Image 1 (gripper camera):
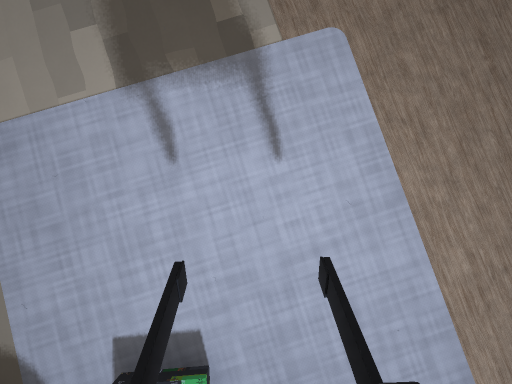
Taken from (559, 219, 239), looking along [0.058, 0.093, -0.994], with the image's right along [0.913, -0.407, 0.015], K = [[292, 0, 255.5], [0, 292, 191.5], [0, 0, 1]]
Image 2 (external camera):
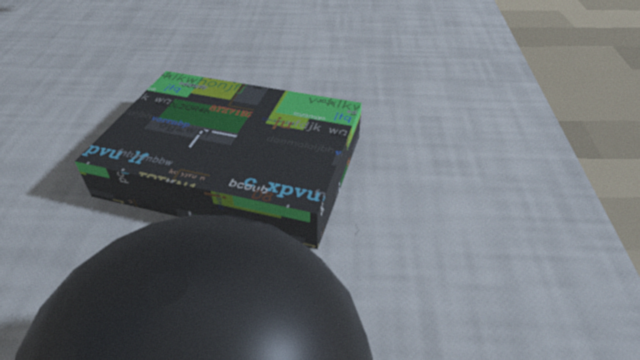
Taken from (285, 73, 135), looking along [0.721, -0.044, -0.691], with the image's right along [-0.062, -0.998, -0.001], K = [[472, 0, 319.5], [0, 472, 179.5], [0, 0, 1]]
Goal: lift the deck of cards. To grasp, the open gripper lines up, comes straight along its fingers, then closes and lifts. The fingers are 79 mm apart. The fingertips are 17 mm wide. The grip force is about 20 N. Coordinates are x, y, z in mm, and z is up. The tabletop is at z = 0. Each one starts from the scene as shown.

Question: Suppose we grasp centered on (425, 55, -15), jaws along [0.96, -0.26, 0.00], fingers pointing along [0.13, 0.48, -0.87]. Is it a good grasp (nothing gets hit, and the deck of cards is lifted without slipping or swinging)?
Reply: No

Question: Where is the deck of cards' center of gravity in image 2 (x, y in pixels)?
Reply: (231, 148)

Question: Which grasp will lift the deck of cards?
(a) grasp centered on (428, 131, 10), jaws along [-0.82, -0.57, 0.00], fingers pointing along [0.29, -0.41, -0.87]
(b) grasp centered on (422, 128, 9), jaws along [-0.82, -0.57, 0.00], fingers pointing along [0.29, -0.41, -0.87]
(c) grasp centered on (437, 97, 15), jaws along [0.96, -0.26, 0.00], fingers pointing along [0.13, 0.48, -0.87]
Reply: (c)

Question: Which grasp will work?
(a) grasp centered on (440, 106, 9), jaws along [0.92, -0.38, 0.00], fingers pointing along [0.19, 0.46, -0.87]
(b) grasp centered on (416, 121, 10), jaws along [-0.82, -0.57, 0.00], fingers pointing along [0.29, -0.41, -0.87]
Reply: (a)

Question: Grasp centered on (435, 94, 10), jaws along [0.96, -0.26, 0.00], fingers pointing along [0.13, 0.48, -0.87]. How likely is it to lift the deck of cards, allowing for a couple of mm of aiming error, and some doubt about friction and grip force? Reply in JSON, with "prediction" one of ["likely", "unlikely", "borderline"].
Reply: {"prediction": "likely"}

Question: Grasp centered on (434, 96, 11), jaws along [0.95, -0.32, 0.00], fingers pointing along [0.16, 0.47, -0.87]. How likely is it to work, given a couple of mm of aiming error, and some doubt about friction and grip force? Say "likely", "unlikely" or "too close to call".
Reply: likely

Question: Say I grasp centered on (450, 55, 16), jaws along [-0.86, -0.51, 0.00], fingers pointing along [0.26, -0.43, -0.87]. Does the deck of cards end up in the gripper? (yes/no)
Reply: no

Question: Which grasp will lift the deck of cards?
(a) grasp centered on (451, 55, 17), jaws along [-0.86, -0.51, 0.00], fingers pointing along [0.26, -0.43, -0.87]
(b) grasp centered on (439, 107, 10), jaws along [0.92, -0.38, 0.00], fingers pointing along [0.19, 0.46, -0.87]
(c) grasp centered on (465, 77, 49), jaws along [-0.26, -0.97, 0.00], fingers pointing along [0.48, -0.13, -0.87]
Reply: (b)
